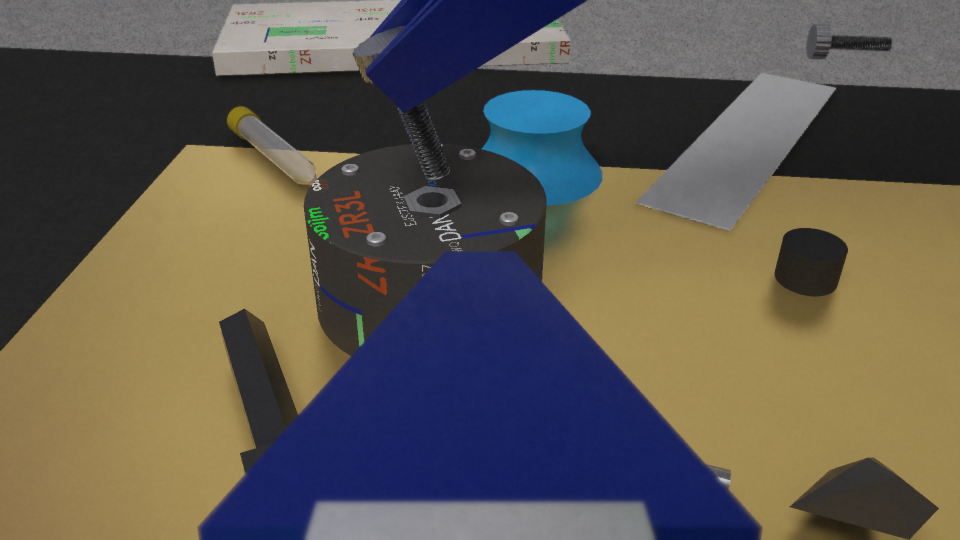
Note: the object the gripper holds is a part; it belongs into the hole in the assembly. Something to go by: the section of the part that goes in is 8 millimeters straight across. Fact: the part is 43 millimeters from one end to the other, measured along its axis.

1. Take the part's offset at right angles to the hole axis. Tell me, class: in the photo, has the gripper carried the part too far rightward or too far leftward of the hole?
It has carried it too far rightward.

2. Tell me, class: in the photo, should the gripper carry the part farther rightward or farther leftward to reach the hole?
It should carry it farther leftward.

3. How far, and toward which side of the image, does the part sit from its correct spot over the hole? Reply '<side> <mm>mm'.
right 2.0mm

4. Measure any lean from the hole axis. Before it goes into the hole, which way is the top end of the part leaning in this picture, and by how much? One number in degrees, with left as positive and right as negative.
18°

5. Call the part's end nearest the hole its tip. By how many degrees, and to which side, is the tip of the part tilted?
18° to the right
